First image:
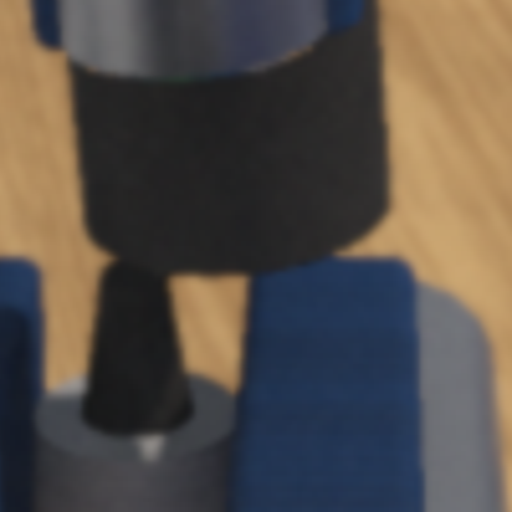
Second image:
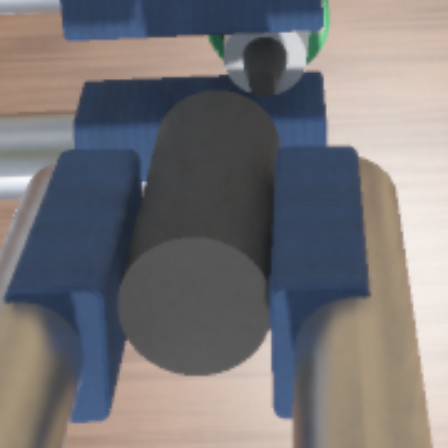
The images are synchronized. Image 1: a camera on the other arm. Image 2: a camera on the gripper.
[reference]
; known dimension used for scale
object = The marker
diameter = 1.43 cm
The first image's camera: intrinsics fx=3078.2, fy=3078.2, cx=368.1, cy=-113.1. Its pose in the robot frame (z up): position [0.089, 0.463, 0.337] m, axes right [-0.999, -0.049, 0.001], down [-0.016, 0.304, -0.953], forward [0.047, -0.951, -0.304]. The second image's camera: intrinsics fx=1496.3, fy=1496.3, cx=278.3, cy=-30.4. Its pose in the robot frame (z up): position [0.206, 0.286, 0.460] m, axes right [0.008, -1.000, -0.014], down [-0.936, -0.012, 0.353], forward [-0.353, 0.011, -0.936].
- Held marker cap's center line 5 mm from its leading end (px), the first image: (231,134)

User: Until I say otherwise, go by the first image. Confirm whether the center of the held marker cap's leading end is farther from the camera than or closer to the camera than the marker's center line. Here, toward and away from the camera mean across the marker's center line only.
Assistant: Closer

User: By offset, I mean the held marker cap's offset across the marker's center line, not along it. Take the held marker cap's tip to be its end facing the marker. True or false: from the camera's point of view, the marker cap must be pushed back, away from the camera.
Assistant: True
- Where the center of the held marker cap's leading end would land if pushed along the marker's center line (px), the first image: (239,319)
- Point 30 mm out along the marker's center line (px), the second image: (258,181)
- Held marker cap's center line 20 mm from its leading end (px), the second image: (209,208)
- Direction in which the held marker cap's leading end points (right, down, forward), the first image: [0.06, 0.95, 0.31]
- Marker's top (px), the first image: (133,271)
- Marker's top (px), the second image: (263,84)
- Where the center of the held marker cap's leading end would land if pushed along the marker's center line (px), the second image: (220,126)
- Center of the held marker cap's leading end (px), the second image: (218,147)
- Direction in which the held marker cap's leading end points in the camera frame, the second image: [0.02, -0.29, 0.96]
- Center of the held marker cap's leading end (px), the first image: (238,213)
